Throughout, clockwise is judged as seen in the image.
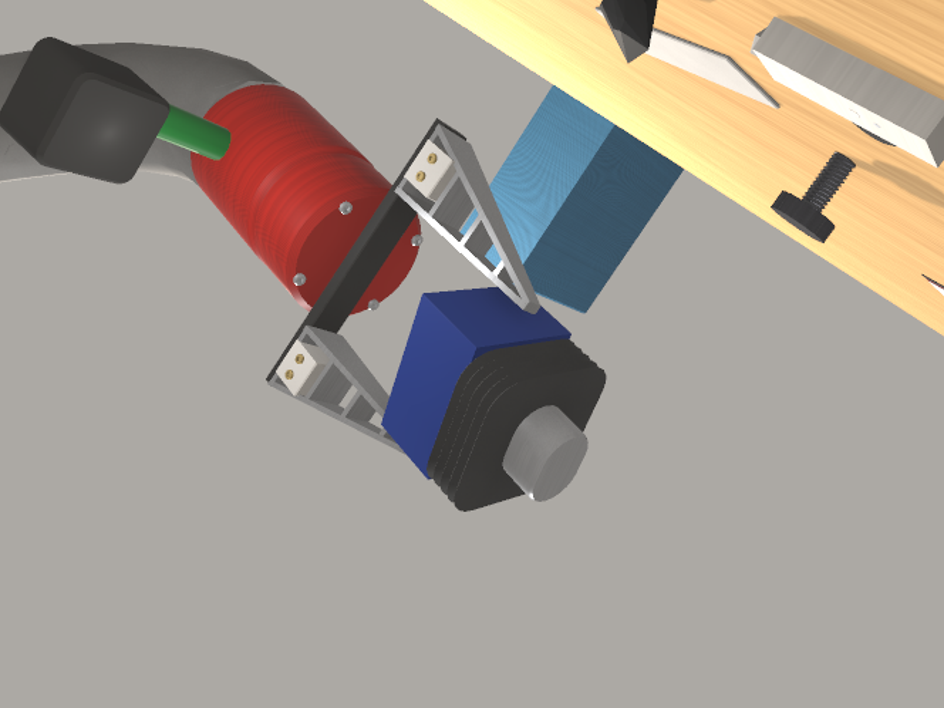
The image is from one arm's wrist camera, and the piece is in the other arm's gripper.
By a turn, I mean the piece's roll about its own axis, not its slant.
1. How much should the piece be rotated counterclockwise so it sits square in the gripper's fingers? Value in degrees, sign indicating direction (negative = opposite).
-22
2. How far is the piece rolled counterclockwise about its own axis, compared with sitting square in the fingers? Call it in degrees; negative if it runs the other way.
22
